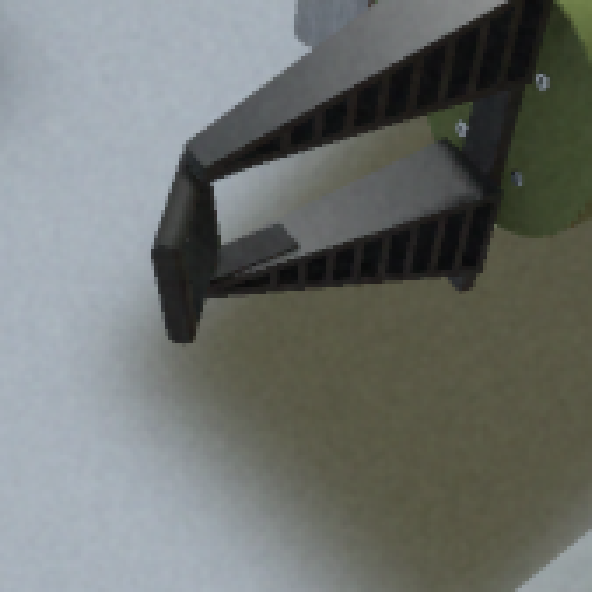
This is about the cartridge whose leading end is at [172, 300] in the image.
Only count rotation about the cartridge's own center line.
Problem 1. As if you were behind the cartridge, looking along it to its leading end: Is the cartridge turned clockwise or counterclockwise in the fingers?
clockwise
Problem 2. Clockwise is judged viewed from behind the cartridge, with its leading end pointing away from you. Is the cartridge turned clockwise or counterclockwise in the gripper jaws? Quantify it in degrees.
8° clockwise
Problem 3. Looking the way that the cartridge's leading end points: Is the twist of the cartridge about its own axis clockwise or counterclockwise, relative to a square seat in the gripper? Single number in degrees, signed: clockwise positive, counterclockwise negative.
+8
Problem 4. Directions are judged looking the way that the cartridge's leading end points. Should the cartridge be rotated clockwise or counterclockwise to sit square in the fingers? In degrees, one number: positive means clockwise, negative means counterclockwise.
-8
